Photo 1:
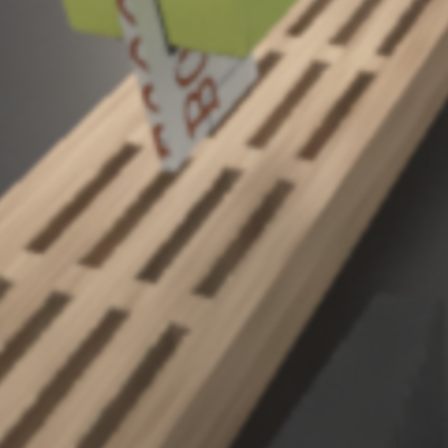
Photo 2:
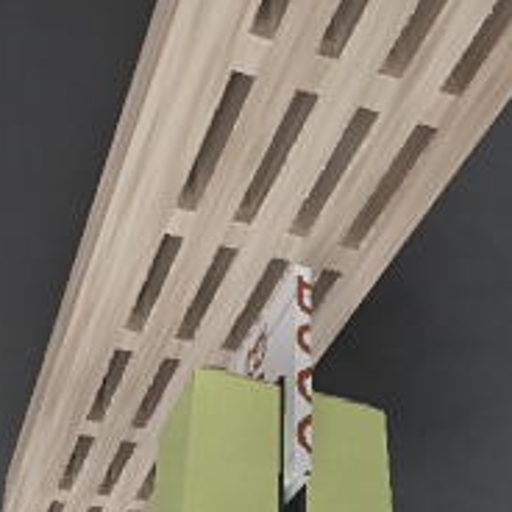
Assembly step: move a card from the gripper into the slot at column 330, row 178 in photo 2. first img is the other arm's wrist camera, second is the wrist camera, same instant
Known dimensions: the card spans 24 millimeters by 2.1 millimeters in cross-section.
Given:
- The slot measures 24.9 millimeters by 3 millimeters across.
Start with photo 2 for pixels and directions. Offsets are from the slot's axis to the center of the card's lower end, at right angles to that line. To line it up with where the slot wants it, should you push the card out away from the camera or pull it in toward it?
Pull in
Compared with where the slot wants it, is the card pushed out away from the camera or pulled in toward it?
Pushed out
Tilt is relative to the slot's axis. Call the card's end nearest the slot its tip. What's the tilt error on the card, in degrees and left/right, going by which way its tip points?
3.6° right
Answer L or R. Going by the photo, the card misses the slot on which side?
L
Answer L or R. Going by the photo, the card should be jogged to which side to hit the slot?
R
